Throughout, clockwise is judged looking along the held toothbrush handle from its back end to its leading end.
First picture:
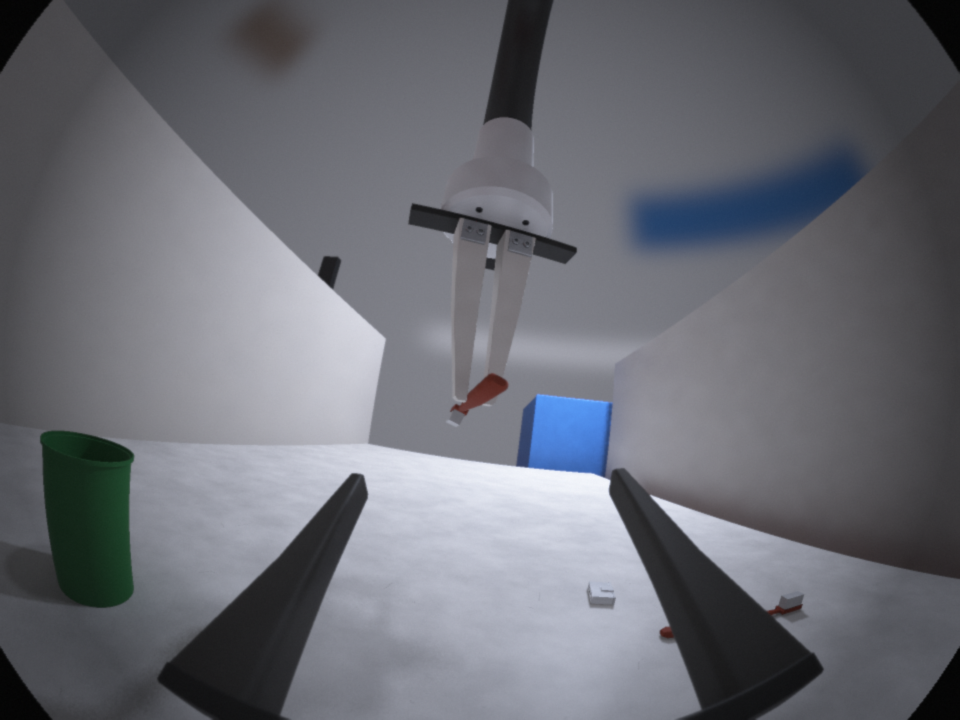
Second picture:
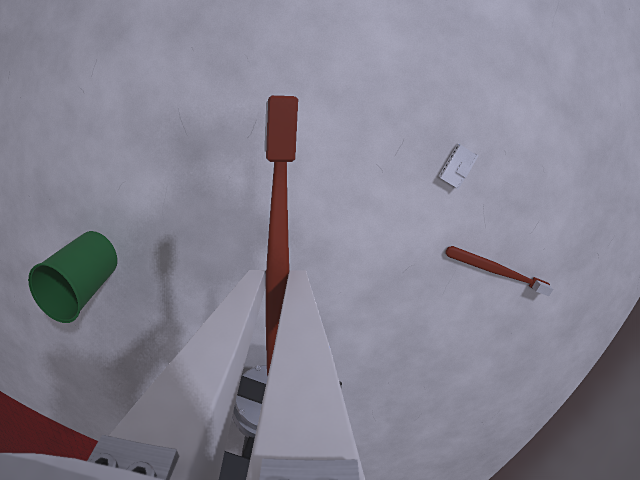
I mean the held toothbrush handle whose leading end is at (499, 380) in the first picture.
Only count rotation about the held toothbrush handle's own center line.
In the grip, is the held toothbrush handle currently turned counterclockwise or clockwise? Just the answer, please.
counterclockwise
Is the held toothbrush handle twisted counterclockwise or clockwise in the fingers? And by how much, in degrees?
19° counterclockwise
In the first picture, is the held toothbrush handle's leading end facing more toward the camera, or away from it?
toward
